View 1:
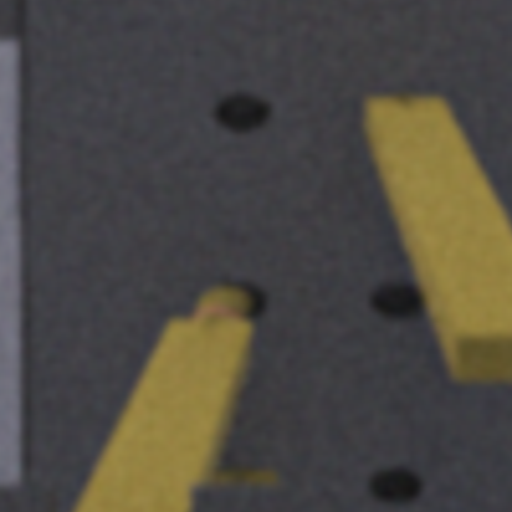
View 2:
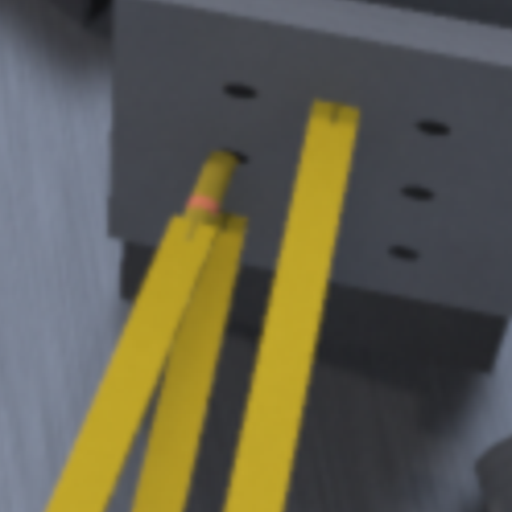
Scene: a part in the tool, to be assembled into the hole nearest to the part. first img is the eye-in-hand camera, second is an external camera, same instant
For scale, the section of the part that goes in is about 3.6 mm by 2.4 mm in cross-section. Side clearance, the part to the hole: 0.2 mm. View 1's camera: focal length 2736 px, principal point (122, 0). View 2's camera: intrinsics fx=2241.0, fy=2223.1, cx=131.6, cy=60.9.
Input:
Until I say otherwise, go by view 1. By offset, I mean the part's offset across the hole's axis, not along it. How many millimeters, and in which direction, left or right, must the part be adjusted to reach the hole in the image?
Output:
1 mm, right

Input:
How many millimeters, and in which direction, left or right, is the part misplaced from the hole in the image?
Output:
1 mm, left

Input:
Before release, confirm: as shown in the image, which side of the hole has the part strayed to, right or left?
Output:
Left

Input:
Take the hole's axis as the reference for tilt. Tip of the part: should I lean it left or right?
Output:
Left.

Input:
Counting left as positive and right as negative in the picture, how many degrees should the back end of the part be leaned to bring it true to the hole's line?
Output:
-6°

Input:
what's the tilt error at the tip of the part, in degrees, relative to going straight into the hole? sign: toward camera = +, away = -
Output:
-6°

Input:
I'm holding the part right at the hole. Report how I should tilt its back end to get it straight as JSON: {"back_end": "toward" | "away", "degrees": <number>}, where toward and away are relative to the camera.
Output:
{"back_end": "away", "degrees": 6}

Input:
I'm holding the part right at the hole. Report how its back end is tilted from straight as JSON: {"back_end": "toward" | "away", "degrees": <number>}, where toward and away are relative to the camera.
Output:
{"back_end": "toward", "degrees": 6}
